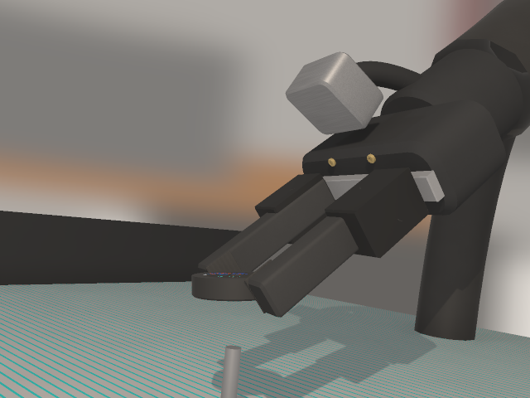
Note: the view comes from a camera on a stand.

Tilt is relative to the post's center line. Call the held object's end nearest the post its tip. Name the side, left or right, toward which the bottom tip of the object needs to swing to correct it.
left

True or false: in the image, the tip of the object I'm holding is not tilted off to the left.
True

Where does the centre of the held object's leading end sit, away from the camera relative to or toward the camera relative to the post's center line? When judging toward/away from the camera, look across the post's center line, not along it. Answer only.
Toward

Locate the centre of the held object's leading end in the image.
[236, 295]

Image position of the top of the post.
[233, 347]

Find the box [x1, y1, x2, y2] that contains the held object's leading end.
[191, 290, 280, 301]

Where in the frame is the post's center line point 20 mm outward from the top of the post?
[237, 308]

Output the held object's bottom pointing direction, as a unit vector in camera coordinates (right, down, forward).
[0.00, 1.00, -0.06]

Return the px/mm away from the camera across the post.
0.4

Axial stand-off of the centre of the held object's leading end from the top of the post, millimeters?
30 mm

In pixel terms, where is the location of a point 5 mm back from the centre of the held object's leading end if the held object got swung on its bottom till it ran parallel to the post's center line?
[237, 284]

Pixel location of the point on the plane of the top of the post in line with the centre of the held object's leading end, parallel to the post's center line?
[230, 357]
